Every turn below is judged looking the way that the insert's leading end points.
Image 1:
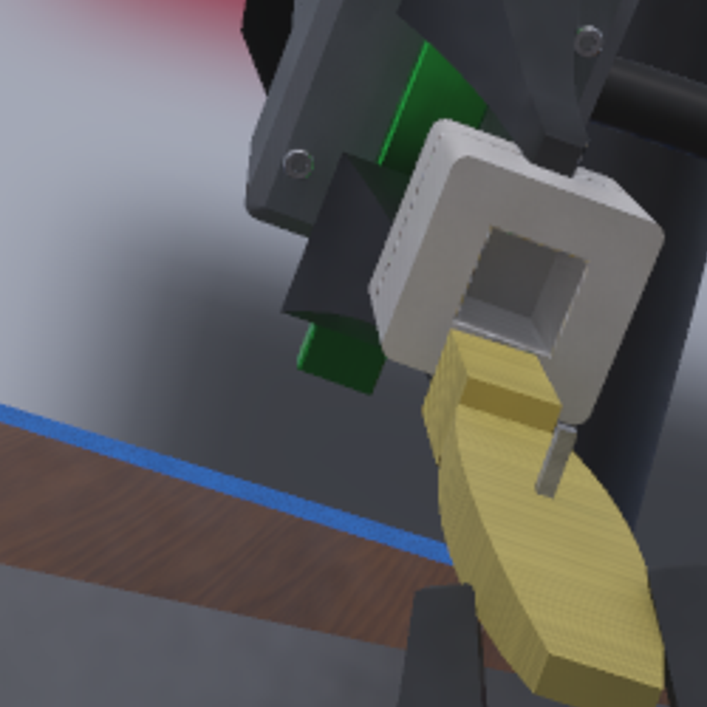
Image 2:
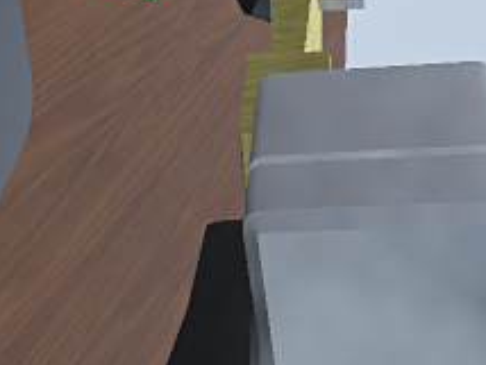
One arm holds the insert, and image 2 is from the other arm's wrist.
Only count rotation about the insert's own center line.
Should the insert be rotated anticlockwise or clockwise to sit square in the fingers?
anticlockwise
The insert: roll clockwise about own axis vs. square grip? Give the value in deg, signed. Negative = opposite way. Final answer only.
26
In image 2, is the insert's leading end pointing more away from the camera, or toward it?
toward
